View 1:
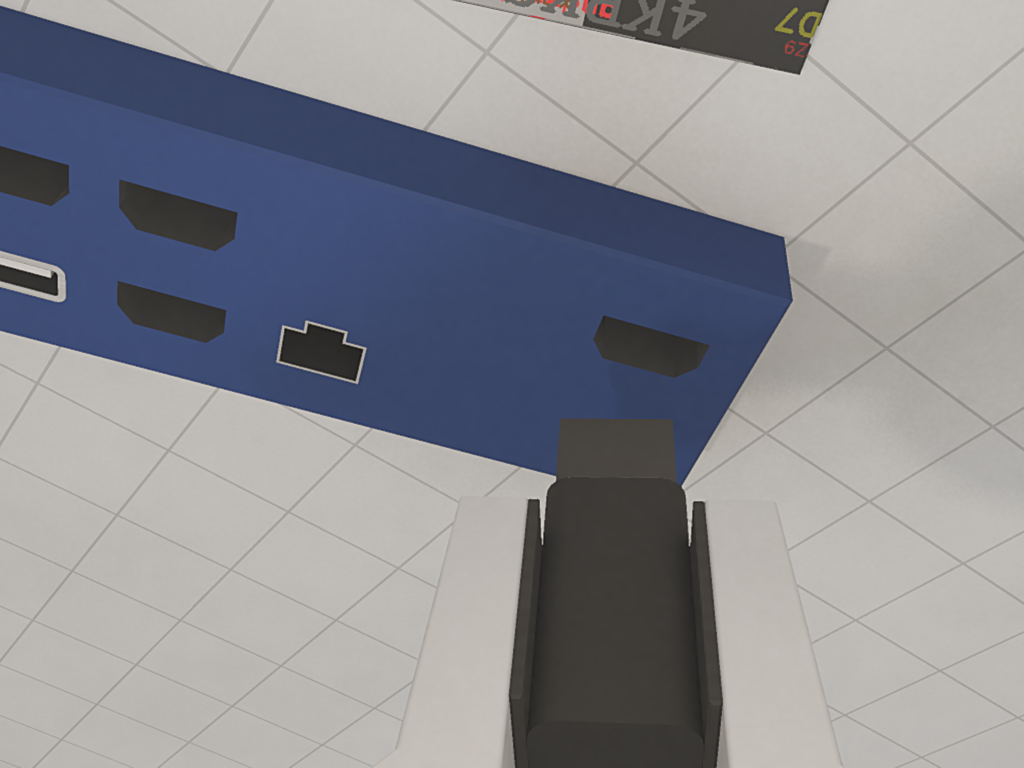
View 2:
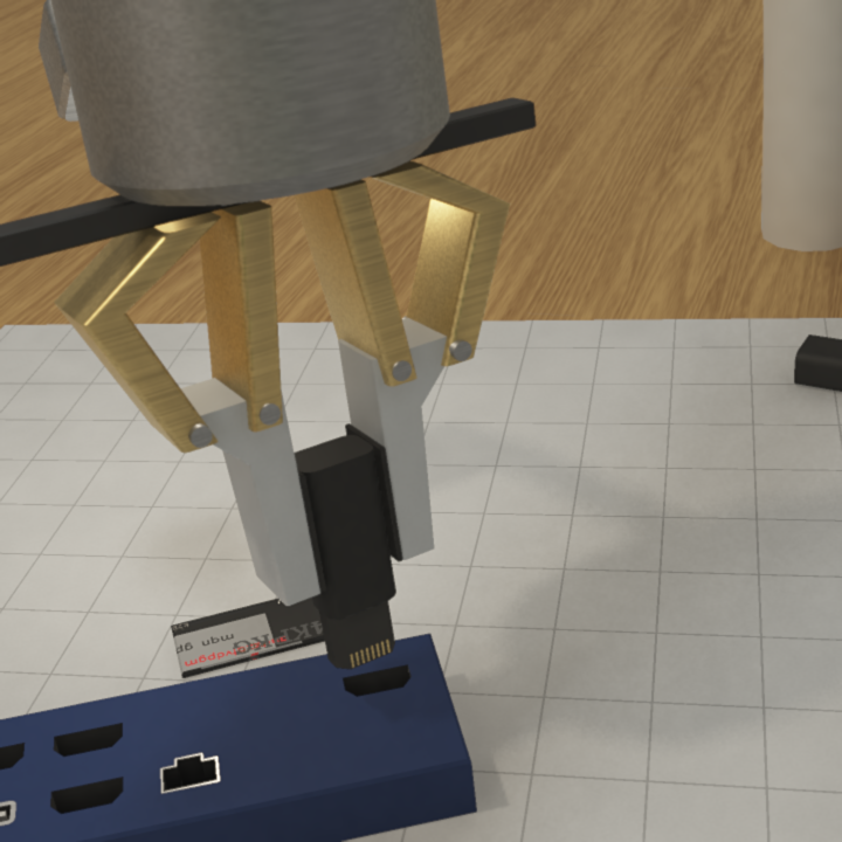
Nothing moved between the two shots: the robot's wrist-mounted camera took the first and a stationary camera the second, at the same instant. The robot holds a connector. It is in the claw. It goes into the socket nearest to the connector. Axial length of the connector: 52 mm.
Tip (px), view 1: (616, 437)
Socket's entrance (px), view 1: (647, 349)
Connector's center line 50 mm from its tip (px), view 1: (614, 740)
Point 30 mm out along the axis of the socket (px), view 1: (645, 505)
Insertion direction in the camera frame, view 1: [0.10, -0.68, 0.72]
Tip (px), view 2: (364, 654)
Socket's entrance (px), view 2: (377, 681)
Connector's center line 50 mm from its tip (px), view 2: (331, 463)
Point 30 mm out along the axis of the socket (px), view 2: (362, 582)
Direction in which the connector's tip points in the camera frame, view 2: [0.13, 0.91, 0.40]
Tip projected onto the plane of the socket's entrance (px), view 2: (371, 699)
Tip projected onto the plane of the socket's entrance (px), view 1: (618, 372)

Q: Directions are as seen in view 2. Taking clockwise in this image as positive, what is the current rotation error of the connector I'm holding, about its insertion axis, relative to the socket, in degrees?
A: -19°

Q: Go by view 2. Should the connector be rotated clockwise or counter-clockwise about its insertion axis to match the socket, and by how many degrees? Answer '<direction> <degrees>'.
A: clockwise 19

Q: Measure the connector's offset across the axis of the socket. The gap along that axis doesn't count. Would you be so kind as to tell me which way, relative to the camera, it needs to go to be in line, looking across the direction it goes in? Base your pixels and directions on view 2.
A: Away from the camera

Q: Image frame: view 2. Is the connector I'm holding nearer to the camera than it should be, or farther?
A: It's nearer than it should be.

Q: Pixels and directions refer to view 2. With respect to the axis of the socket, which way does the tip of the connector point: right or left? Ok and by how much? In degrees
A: Right, 1°

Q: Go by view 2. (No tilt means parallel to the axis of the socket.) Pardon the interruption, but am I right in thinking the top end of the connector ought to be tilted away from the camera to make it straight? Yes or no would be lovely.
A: No
